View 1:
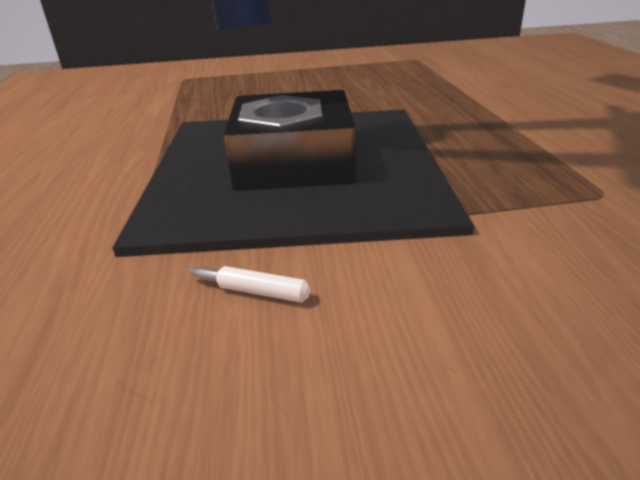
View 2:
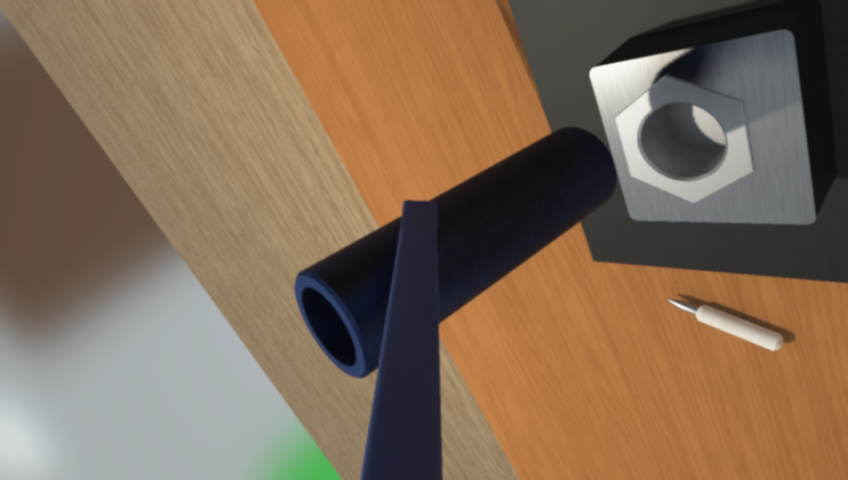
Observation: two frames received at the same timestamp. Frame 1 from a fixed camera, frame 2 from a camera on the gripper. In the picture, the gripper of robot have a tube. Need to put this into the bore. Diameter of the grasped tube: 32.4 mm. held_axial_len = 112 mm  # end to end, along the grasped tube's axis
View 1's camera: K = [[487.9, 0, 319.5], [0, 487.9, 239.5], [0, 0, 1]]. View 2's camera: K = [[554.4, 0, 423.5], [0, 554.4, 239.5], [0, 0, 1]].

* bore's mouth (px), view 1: (280, 108)
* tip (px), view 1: (244, 26)
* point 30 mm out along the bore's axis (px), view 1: (276, 57)
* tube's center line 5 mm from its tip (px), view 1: (243, 17)
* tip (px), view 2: (576, 169)
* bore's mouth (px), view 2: (680, 143)
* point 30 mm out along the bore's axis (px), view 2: (648, 181)
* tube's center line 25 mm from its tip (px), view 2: (534, 196)
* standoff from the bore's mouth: 45 mm
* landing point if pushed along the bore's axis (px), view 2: (630, 115)
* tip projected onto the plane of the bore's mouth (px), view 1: (253, 103)
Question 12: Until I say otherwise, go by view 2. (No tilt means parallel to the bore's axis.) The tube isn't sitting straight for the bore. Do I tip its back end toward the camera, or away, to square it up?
Away
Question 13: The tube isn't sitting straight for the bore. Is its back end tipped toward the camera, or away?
Toward
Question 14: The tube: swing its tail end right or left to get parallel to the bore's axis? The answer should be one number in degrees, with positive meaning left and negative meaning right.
-9
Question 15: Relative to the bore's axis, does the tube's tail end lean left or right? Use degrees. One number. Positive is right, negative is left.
-9
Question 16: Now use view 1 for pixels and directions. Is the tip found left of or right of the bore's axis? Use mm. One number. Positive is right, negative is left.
-16
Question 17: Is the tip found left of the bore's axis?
yes
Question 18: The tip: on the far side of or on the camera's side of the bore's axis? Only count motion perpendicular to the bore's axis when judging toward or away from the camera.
far side
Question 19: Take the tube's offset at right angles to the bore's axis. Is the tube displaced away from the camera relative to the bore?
Yes
